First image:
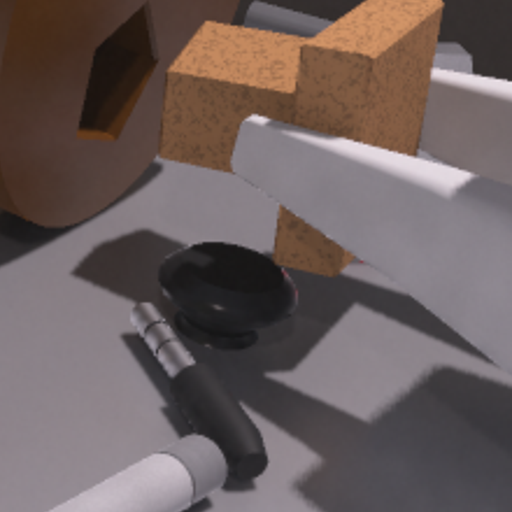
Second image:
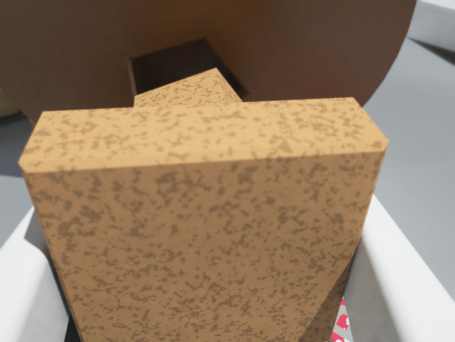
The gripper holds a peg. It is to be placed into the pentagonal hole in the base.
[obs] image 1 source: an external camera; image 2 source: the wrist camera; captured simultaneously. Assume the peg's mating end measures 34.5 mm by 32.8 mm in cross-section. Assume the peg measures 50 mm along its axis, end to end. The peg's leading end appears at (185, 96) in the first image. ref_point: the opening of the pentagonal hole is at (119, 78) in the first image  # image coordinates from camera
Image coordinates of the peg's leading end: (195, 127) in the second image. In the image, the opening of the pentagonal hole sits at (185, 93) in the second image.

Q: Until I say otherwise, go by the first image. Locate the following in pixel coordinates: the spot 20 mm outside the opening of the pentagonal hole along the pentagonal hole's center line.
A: (190, 106)
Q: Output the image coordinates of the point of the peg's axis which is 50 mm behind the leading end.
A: (390, 136)
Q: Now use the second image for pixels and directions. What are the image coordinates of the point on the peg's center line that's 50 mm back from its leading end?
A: (213, 275)
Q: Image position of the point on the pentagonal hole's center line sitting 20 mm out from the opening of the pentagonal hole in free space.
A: (182, 137)
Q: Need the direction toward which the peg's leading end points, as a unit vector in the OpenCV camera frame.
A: [-0.12, -0.59, 0.80]
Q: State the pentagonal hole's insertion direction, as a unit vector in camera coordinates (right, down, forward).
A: [-0.03, -0.71, 0.71]
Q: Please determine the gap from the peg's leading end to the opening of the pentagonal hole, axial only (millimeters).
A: 16.5 mm
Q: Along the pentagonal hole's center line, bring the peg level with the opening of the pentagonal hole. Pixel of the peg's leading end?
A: (196, 92)
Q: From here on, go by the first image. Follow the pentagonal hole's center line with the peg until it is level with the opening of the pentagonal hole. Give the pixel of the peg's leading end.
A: (126, 73)
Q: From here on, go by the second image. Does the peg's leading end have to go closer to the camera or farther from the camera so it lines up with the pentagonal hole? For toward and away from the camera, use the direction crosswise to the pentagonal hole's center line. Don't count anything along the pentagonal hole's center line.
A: farther
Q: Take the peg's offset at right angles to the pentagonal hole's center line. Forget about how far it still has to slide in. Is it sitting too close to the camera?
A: Yes
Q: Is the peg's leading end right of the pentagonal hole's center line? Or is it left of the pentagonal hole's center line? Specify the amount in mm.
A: right, 3.2 mm
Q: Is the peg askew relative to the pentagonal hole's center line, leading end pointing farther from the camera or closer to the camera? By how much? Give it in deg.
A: farther, 9 degrees
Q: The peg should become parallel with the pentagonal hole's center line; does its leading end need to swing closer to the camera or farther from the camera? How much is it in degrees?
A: closer, 9 degrees
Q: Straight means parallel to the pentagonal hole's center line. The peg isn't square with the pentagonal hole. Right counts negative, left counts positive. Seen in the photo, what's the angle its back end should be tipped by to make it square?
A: 4°
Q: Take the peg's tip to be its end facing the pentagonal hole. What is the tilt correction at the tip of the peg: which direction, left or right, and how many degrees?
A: Right, 4°
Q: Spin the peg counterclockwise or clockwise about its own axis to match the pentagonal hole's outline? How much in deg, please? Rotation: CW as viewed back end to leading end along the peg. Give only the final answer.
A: 0 degrees
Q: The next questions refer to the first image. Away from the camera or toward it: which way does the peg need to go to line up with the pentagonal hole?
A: toward
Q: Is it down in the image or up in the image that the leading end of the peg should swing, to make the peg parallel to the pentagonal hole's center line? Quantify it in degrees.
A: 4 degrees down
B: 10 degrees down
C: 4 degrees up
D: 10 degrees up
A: D
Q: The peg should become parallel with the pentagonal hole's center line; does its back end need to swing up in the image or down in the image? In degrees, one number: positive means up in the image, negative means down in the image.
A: -10
